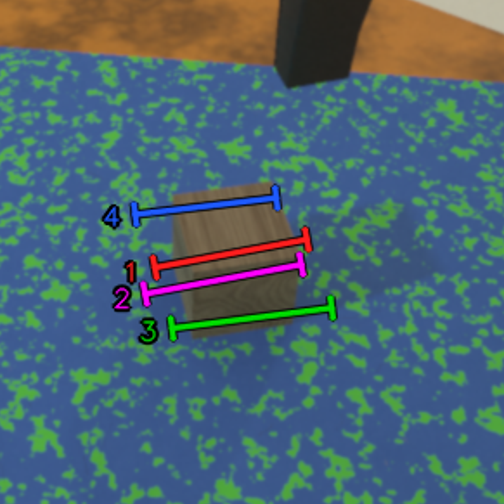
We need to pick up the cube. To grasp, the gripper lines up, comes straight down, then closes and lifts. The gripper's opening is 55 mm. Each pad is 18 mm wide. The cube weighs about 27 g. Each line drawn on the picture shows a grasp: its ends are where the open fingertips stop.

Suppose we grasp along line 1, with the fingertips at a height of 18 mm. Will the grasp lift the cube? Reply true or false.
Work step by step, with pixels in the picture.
Open fingertips: (154, 267) and (306, 239)
Way in: clear.
The fingers overlap it by 17 mm from their tips.
Width at the pads: 35 mm
Once gripped, the pads press on it head-on.
Weight: about 27 g
Center of mass: (232, 259), 2 mm horizontally from the middle of where it's gripped
The pads can hold that.
Answer: true
